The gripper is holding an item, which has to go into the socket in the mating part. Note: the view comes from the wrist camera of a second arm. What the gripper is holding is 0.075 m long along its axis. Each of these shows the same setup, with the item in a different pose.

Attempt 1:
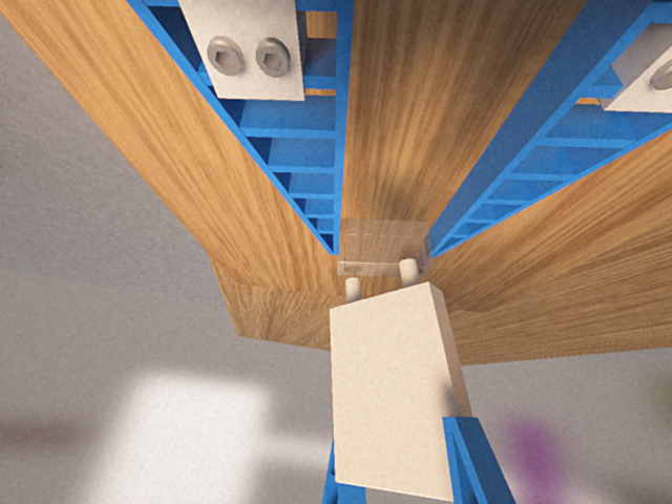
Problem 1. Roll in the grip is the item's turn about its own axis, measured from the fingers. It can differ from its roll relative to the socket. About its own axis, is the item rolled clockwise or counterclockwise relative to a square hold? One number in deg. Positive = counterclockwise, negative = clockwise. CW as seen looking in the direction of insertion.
-19
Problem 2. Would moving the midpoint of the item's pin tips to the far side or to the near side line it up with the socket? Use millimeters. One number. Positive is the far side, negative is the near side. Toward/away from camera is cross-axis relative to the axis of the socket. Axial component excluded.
+2.1
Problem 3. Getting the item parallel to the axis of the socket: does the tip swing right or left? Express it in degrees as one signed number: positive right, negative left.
+4
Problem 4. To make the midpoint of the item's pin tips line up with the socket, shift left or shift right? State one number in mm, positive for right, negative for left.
+2.5
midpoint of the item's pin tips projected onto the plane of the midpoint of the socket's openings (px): (378, 269)
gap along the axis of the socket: 1.0 mm

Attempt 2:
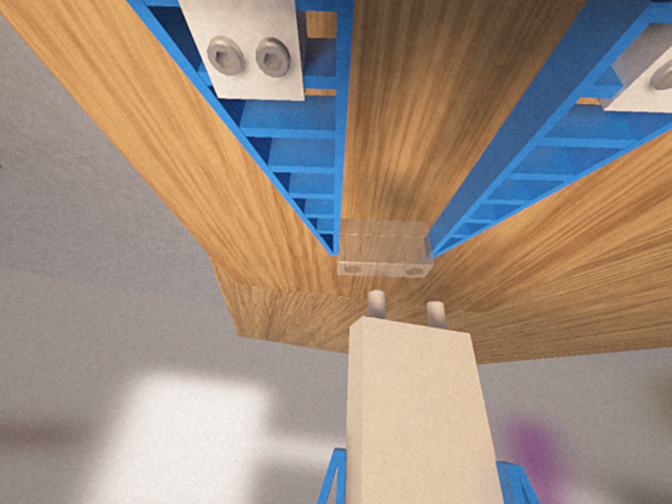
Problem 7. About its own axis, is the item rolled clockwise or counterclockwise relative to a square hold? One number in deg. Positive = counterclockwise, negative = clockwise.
-21
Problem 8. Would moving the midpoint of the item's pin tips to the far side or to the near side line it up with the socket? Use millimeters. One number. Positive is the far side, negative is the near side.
-2.2
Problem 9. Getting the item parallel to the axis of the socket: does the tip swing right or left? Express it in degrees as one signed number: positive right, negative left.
-1
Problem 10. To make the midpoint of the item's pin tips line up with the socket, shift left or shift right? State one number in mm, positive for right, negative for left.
-8.8
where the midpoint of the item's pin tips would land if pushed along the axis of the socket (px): (403, 271)
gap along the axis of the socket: 13.0 mm
